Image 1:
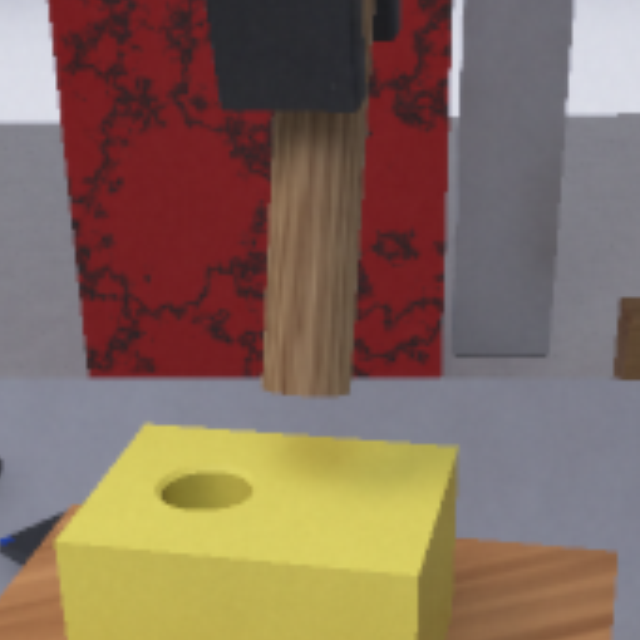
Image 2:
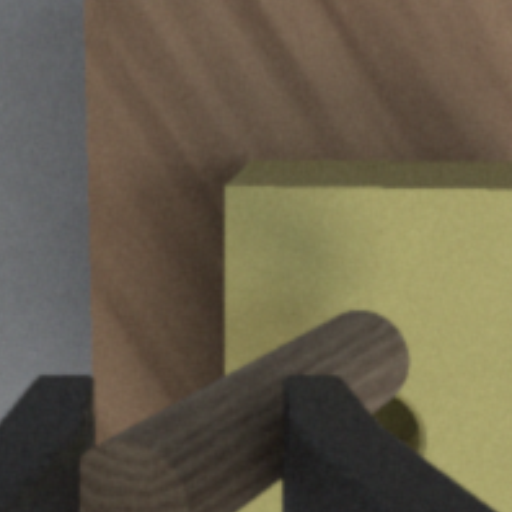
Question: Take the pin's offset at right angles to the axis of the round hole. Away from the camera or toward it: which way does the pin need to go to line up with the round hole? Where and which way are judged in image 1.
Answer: away

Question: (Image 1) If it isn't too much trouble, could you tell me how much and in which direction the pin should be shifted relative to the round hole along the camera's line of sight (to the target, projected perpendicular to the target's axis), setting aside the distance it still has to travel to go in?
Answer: 3.4 mm away from the camera

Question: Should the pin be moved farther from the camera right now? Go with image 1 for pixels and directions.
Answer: Yes

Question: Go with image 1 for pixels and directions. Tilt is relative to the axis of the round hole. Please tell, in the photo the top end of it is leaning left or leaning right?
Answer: right

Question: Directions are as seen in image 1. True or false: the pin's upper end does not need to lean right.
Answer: true

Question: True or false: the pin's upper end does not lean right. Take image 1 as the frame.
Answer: false

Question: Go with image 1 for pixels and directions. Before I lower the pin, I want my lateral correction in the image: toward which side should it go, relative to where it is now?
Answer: The left.

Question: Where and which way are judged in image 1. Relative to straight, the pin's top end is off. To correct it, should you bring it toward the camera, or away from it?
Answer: toward
